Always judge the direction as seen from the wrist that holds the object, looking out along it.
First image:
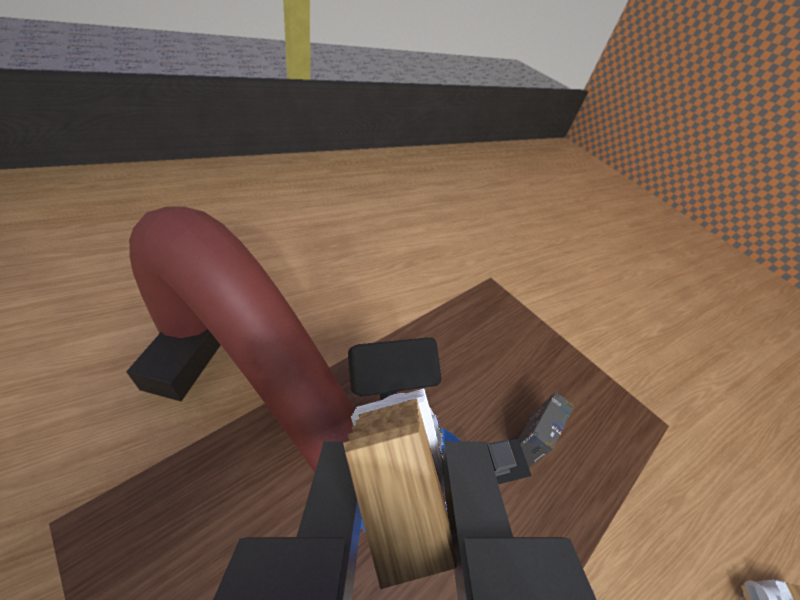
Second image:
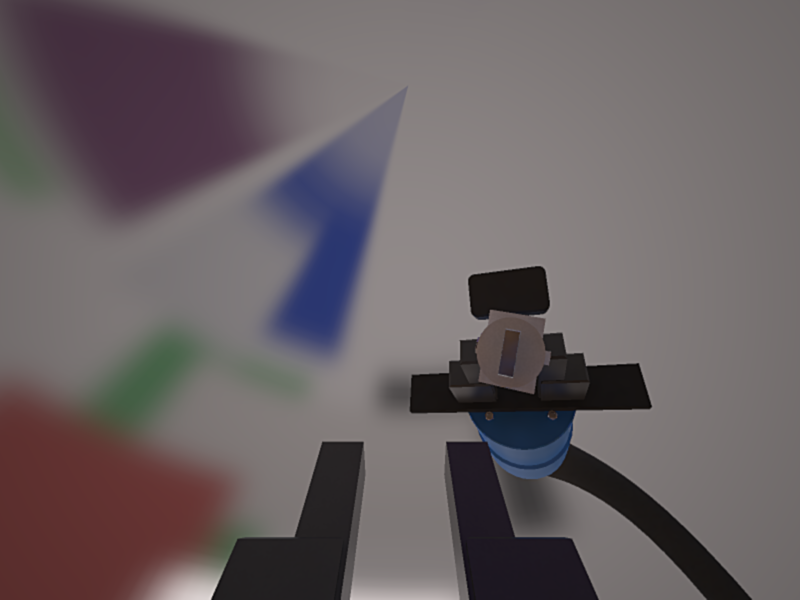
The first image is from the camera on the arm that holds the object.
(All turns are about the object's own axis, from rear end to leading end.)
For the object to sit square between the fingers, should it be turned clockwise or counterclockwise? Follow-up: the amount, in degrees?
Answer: clockwise, 15.2°
